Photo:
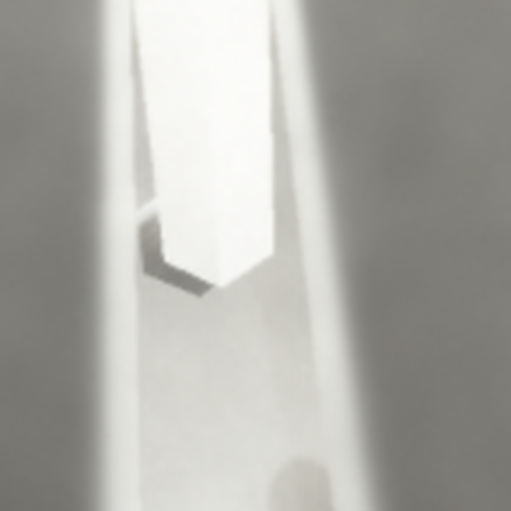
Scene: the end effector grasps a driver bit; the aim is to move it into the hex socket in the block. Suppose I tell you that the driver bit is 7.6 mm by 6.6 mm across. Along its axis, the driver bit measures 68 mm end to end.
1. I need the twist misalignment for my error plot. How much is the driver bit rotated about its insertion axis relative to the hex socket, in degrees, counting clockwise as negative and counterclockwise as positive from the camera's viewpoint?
-3°
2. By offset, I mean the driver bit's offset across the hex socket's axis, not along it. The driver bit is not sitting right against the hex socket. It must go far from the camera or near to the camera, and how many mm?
Far from the camera, by 5.3 mm.
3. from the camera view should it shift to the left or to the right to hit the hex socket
to the left
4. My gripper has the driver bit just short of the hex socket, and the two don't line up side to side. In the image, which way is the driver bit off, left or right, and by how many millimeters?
Right, 1.6 mm
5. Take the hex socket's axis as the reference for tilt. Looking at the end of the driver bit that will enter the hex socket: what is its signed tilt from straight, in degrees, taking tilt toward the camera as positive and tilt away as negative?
3°
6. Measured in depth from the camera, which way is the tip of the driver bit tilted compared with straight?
Toward the camera
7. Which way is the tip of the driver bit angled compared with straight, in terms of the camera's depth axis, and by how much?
Toward the camera, 3°
